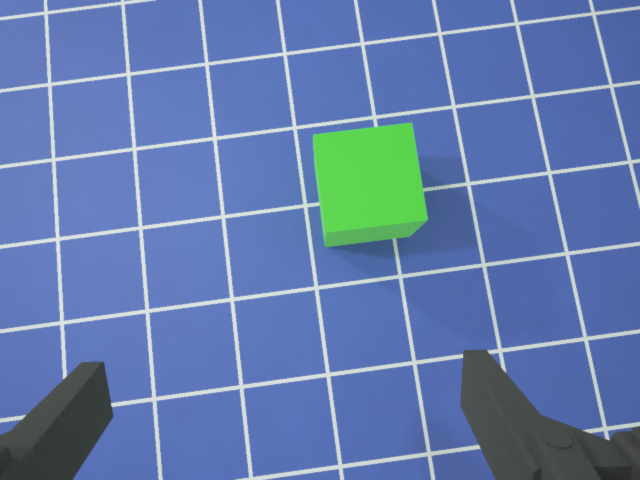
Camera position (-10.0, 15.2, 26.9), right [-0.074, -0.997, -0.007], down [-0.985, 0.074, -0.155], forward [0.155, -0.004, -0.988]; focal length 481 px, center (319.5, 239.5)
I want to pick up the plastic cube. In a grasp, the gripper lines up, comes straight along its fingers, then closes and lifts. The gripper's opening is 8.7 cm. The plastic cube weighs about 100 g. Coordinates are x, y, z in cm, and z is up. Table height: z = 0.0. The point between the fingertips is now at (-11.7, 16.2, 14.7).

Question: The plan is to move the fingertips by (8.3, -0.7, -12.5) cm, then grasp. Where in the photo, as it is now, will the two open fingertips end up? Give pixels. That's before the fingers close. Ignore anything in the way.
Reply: (224, 191) and (388, 186)

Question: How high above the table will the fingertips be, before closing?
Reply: 2.1 cm

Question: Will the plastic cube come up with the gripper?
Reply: No.
